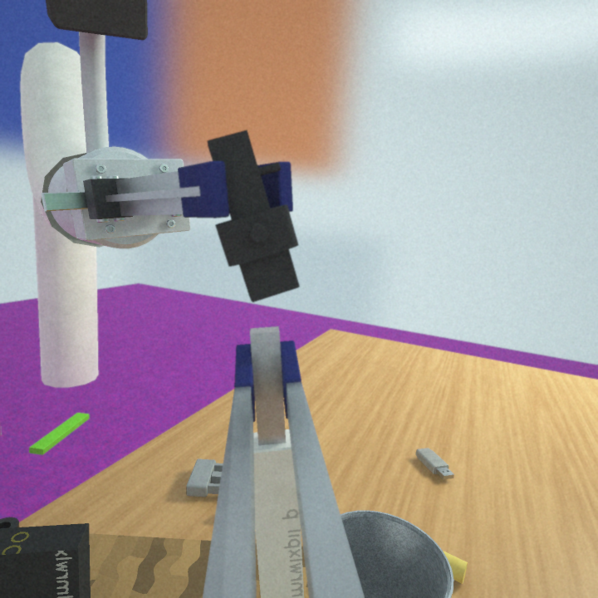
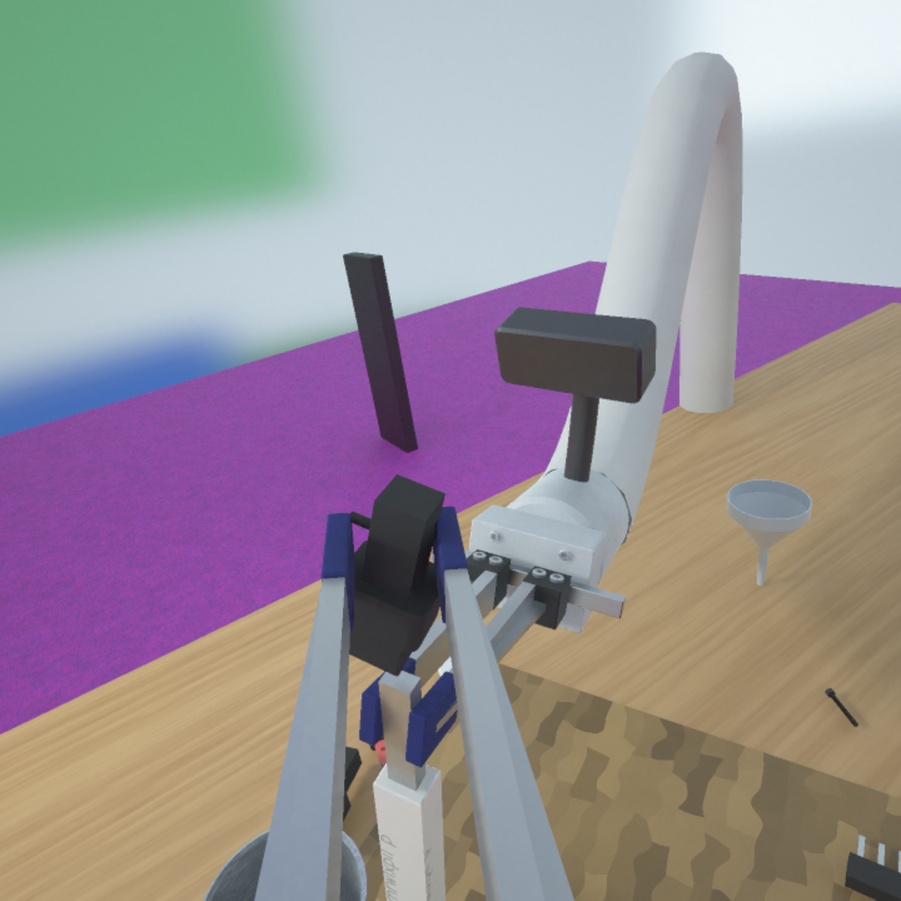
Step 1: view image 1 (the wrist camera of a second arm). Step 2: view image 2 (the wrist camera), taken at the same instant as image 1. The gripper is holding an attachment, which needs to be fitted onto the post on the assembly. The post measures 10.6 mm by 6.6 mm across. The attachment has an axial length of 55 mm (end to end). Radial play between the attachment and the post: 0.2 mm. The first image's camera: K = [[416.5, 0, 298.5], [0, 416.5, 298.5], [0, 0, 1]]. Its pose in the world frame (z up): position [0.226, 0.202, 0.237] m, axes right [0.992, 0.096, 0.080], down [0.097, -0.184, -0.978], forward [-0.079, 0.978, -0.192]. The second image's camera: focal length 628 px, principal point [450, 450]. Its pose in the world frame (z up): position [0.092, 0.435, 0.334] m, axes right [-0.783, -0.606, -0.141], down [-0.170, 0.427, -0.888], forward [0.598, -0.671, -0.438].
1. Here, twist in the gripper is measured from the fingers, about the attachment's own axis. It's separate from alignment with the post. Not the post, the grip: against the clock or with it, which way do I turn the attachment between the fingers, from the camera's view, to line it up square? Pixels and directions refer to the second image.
against
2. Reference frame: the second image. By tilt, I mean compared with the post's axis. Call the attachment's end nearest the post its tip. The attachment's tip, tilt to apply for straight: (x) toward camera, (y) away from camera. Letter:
x
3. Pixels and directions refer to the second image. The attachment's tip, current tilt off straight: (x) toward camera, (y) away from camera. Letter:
y
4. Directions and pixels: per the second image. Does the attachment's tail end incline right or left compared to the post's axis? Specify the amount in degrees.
Right, 11 deg
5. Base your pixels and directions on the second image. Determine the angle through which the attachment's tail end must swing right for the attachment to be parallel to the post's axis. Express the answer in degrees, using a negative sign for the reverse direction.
-11
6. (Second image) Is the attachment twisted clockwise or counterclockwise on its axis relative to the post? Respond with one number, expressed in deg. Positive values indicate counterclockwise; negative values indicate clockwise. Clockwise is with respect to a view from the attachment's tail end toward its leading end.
+6
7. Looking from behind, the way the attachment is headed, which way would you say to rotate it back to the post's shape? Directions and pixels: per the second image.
Clockwise.
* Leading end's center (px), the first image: [273, 291]
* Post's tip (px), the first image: [264, 330]
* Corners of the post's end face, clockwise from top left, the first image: [250, 328], [278, 326], [279, 331], [250, 333]
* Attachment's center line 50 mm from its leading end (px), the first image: [231, 152]
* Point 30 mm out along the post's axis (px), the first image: [259, 248]
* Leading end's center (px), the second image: [379, 646]
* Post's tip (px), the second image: [399, 679]
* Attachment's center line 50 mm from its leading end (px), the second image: [407, 512]
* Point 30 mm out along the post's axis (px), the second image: [393, 602]
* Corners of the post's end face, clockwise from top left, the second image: [390, 666], [420, 677], [409, 694], [378, 681]
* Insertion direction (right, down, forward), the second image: [0.02, 0.88, 0.47]
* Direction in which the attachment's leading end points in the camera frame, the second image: [-0.20, 0.82, 0.54]
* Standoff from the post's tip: 14 mm
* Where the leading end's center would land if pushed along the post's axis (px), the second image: [383, 680]
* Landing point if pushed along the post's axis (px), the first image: [275, 327]
